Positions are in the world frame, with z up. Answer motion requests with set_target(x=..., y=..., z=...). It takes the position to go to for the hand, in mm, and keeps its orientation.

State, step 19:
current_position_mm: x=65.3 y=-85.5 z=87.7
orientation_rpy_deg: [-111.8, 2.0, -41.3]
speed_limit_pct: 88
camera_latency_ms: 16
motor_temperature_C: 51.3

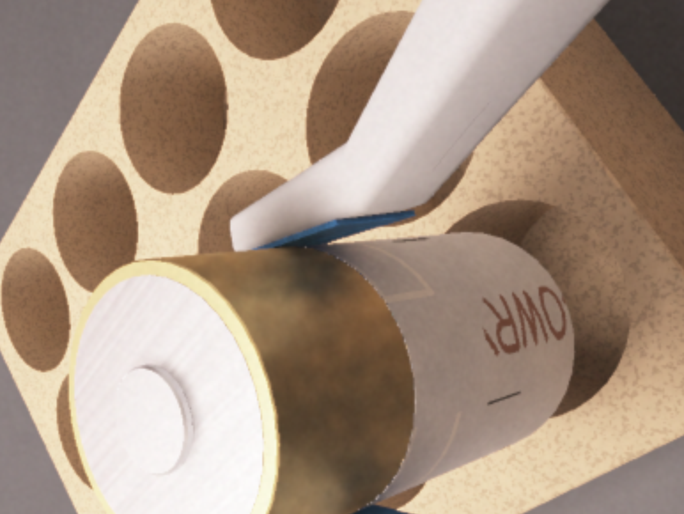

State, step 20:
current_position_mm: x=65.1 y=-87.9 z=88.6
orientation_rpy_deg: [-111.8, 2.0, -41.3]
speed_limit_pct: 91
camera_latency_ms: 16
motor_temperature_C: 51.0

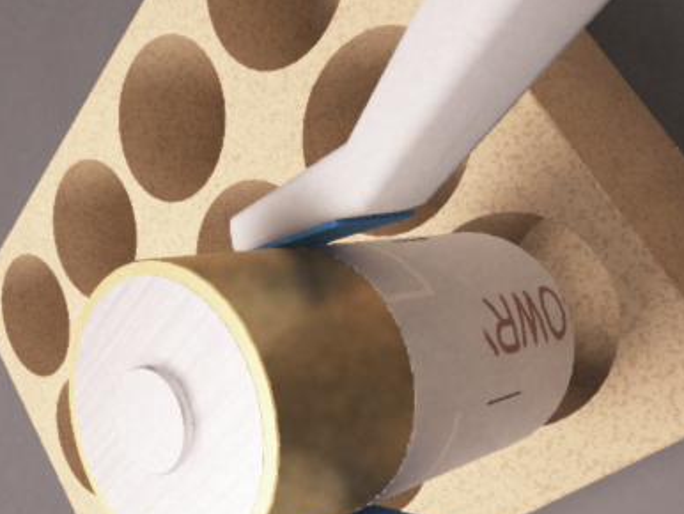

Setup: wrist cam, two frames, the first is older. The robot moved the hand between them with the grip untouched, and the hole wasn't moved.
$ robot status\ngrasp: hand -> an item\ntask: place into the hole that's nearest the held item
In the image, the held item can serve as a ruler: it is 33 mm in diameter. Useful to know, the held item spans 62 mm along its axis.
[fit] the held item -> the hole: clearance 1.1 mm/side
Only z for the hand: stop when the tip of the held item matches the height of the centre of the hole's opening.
set_target(x=65.1, y=-87.9, z=75.2)
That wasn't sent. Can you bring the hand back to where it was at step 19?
set_target(x=65.3, y=-85.5, z=87.7)
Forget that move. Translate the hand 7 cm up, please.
set_target(x=65.1, y=-87.9, z=158.6)
